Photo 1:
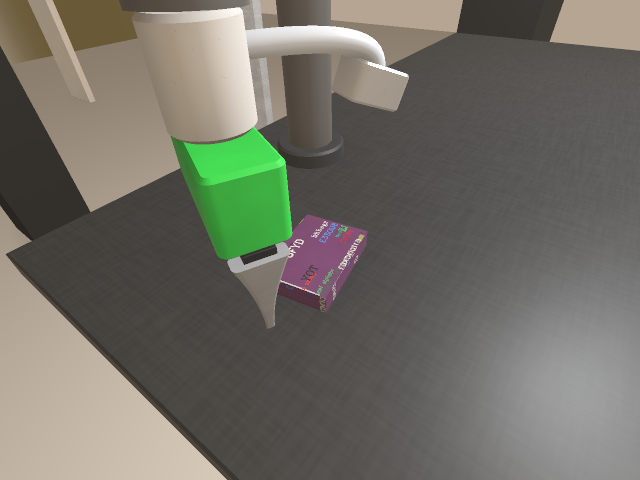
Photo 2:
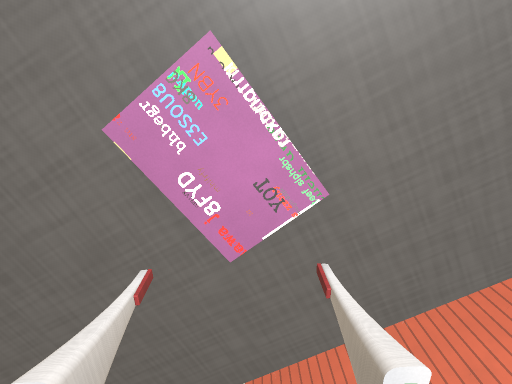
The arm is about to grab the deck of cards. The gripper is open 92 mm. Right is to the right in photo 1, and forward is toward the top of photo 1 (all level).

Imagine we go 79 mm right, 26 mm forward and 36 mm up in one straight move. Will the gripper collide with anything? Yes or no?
No
